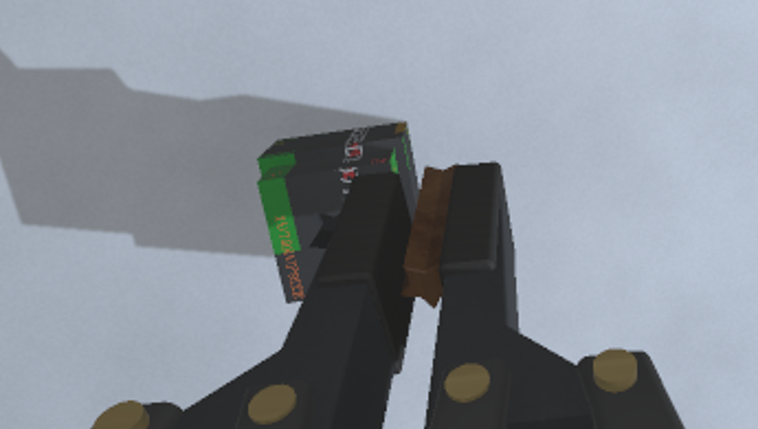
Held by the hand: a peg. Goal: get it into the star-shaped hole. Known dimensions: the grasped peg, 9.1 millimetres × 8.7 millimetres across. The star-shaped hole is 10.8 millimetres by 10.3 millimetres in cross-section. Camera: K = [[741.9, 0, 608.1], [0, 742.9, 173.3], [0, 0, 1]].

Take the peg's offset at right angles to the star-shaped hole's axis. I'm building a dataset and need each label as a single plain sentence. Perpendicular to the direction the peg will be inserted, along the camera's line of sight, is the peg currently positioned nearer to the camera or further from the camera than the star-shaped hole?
It is positioned nearer to the camera.
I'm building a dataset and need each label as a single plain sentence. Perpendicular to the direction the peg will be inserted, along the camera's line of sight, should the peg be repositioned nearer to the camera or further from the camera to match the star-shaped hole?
It should be repositioned further from the camera.
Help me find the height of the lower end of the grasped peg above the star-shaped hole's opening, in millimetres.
5 mm
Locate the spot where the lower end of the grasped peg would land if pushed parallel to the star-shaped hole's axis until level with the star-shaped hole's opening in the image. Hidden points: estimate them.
(445, 175)
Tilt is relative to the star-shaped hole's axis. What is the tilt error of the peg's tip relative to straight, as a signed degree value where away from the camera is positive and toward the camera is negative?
-20°
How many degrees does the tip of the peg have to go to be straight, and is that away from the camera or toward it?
20°, away from the camera
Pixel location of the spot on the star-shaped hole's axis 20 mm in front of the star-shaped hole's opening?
(320, 273)
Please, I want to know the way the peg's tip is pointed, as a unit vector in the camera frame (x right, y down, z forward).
[-0.09, -0.55, 0.83]
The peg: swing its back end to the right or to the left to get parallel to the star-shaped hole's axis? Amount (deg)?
Right, 1°
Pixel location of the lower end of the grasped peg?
(446, 182)
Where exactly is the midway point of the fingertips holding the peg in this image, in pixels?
(437, 216)
